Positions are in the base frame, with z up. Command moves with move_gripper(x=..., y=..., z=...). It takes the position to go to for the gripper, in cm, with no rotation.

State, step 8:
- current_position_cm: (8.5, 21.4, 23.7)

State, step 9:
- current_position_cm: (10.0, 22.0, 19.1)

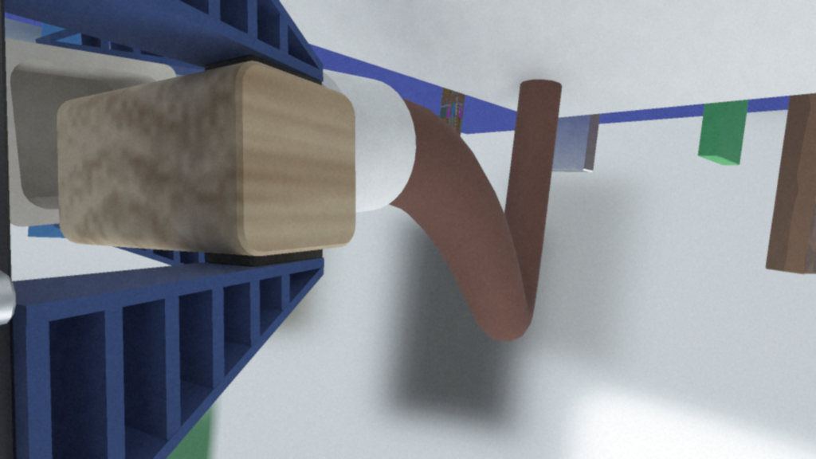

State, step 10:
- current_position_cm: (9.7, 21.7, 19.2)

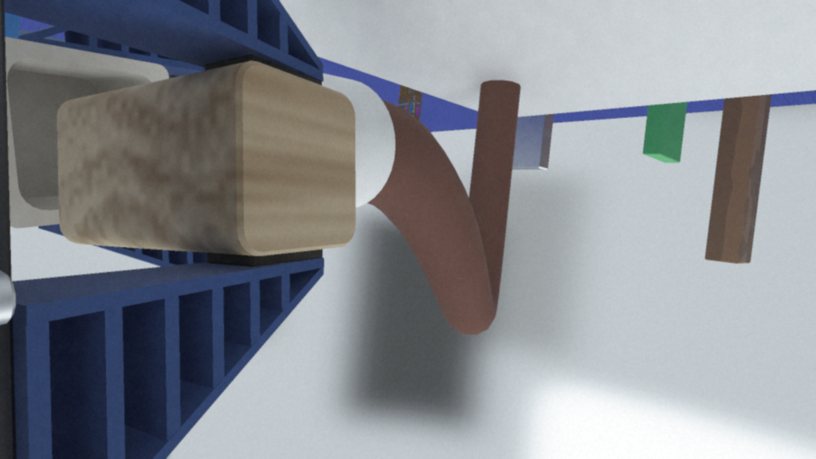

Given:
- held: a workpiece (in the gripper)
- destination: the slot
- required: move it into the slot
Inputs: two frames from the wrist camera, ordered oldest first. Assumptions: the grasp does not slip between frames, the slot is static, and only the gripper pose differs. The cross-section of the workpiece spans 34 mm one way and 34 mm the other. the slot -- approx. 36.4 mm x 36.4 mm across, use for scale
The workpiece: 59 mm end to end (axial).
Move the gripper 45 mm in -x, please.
move_gripper(x=5.2, y=21.7, z=19.2)
